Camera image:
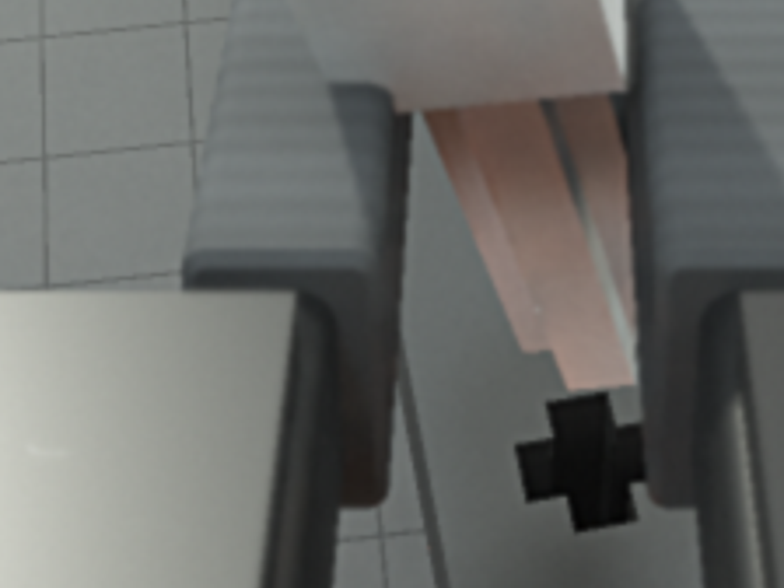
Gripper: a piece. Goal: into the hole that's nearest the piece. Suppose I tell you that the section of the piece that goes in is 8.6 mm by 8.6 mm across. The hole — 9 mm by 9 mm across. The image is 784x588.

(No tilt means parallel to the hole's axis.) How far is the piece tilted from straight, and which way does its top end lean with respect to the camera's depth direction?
3 degrees, top end toward the camera
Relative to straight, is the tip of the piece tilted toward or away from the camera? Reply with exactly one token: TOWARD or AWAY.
AWAY
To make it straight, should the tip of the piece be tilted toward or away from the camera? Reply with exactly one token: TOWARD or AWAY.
TOWARD
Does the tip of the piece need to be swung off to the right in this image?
No.
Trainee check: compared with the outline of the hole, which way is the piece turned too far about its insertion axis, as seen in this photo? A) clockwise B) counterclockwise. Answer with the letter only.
A
